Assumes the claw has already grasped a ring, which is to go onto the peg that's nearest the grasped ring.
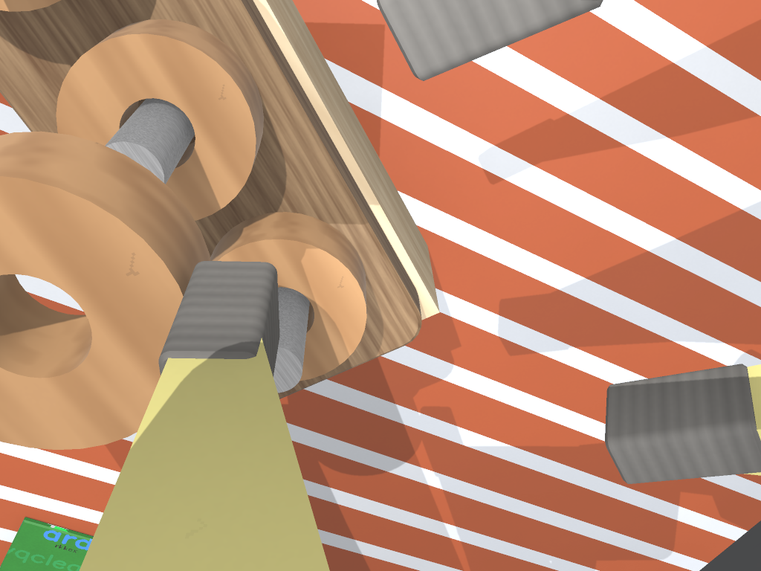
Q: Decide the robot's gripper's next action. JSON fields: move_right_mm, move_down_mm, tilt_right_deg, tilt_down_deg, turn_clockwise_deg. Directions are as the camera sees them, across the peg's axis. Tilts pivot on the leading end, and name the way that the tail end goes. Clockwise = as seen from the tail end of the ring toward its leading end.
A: {"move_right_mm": -0.5, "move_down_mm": -0.6, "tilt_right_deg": 0, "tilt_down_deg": 0, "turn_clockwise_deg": 0}
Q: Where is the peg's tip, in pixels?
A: [129, 174]
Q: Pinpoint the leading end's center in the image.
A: [68, 269]
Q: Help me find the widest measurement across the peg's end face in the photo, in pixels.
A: 74 px
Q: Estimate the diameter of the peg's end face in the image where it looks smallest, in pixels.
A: 61 px
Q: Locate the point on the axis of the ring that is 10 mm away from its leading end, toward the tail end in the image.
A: [40, 310]
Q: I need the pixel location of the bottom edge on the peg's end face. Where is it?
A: [135, 206]
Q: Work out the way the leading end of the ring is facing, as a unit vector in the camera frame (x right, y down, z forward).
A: [-0.03, -0.51, 0.86]
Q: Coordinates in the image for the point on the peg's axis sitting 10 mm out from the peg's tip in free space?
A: [111, 199]
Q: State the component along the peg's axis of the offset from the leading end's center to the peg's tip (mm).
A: 31.2 mm
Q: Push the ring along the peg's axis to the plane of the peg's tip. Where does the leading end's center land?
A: [132, 178]
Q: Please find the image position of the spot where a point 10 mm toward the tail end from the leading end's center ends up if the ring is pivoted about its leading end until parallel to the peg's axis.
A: [40, 310]
